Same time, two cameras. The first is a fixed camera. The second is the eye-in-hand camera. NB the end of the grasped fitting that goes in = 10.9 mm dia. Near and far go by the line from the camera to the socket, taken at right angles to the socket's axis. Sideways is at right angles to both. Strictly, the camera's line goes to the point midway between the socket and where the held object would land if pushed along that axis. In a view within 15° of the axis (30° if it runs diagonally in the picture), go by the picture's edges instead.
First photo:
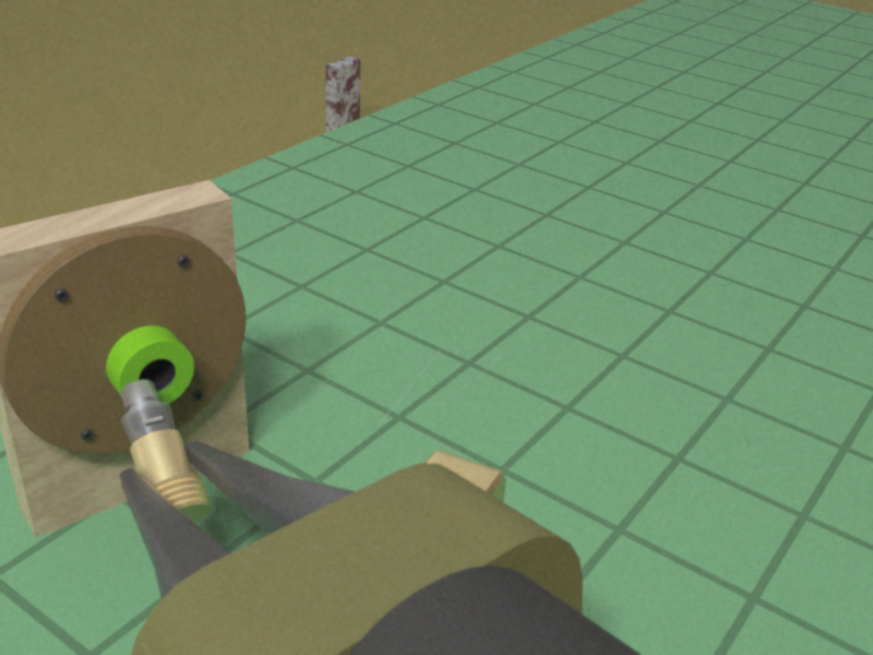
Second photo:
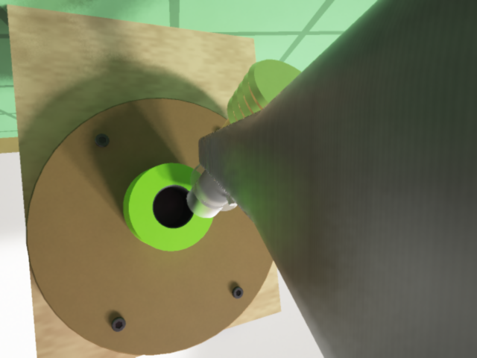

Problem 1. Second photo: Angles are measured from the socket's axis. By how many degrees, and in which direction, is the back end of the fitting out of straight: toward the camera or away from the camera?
4°, away from the camera
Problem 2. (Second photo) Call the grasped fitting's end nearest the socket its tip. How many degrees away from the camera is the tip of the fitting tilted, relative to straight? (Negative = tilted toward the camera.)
-4°
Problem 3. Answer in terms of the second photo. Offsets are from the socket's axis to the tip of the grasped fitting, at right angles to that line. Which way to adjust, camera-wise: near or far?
Near.
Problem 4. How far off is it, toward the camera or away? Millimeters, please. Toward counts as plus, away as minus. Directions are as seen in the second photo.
-8 mm
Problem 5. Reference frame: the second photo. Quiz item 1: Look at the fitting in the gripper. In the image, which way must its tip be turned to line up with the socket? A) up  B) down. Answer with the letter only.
A
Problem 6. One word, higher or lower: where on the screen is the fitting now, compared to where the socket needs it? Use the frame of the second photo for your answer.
higher
